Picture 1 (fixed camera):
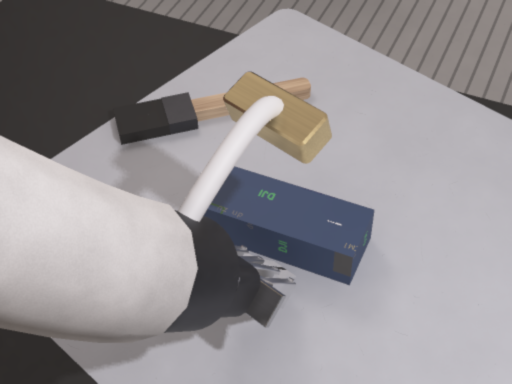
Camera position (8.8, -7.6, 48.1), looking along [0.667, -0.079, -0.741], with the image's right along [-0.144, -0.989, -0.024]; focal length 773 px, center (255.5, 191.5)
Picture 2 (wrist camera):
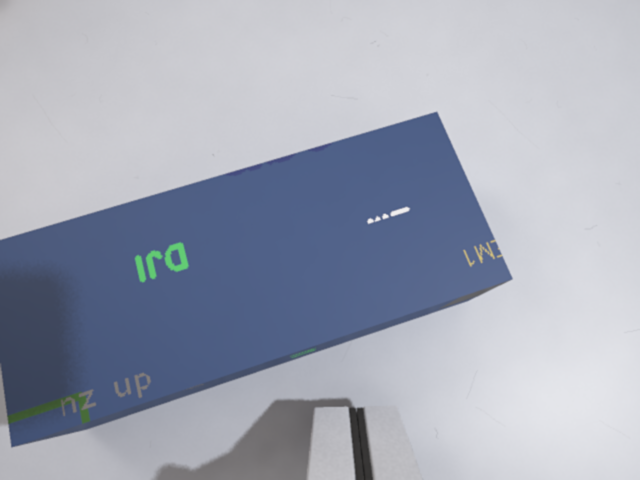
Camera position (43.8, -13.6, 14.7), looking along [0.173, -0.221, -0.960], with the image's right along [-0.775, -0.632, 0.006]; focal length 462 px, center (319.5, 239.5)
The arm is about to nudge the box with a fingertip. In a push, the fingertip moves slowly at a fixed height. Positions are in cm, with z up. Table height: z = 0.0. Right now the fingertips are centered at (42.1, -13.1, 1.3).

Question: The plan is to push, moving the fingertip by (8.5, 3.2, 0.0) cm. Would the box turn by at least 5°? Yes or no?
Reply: Yes
